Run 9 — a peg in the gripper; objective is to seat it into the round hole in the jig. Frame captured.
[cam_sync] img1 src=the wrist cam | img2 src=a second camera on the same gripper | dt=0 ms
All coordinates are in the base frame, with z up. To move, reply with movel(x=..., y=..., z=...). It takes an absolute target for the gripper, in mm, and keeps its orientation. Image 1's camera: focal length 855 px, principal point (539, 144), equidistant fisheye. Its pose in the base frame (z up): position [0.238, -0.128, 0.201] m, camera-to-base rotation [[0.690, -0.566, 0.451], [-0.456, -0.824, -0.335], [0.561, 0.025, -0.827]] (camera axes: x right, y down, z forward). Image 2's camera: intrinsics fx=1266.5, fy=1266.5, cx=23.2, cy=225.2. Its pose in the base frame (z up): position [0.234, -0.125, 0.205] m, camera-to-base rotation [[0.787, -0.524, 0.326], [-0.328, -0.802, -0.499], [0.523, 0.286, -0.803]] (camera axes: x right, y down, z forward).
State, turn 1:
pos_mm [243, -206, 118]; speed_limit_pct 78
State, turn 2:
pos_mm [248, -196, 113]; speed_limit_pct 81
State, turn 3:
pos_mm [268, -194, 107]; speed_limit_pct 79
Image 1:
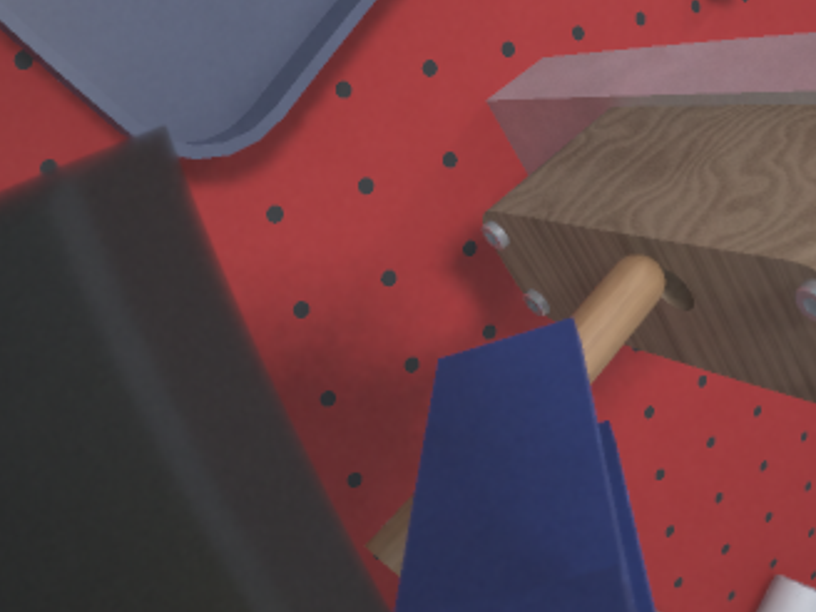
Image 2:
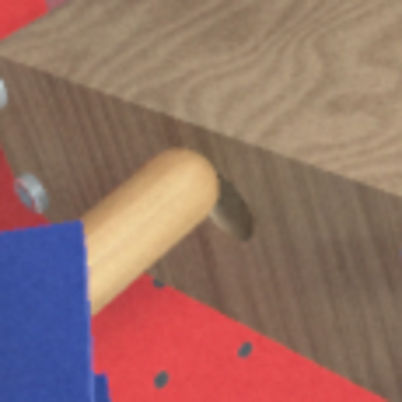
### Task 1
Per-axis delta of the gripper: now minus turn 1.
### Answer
[25, 12, -11]
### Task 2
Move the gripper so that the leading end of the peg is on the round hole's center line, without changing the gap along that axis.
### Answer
movel(x=268, y=-199, z=108)
